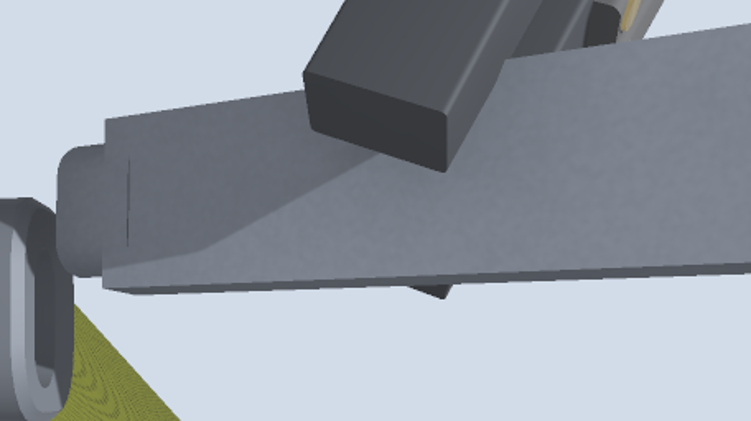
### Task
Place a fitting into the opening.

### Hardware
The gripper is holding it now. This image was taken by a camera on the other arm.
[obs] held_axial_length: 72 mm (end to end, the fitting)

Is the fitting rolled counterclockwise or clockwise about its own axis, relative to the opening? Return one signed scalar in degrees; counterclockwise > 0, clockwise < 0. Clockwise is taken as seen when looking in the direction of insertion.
-2
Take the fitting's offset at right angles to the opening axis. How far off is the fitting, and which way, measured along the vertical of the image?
11 mm toward the top
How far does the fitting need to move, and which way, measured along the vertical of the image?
11 mm toward the bottom
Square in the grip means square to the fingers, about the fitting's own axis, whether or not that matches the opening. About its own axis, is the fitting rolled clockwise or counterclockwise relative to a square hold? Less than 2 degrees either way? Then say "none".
counterclockwise
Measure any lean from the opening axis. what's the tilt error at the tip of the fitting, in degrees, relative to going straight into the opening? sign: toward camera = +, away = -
-20°
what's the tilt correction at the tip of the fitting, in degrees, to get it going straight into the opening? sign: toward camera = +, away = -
+20°
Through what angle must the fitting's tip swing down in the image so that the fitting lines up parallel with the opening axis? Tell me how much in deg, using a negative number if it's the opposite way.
-2
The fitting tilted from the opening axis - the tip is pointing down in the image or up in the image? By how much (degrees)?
2 degrees down
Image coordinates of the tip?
(75, 213)
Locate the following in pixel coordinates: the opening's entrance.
(45, 318)
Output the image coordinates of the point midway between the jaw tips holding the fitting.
(380, 196)
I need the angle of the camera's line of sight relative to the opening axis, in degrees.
75
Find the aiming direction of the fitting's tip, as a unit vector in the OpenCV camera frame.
[-0.87, 0.00, 0.49]
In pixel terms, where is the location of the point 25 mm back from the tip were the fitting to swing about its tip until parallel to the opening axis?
(315, 207)
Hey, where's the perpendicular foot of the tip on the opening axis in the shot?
(77, 317)
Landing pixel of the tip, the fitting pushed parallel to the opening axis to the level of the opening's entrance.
(42, 214)
